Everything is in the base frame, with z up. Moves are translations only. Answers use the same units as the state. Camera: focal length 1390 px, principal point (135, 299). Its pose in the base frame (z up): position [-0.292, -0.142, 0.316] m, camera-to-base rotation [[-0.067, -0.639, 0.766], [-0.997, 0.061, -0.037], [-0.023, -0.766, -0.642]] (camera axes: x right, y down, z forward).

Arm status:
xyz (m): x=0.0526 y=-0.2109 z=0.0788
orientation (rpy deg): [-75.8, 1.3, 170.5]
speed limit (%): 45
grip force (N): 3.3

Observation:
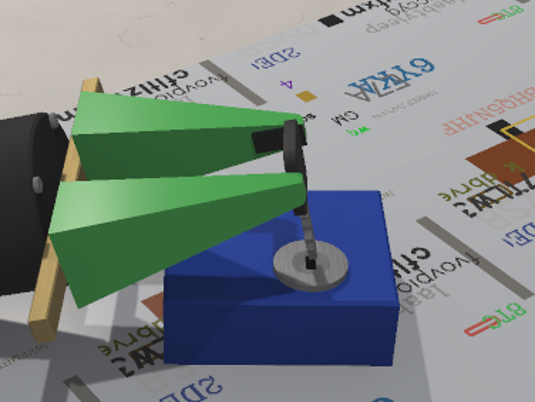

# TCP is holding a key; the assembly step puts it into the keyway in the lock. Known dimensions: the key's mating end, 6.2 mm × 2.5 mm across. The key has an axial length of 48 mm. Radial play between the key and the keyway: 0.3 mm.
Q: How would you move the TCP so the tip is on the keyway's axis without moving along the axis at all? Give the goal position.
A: x=0.0527 y=-0.2102 z=0.0788
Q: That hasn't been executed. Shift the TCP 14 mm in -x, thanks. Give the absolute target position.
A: x=0.0386 y=-0.2109 z=0.0788
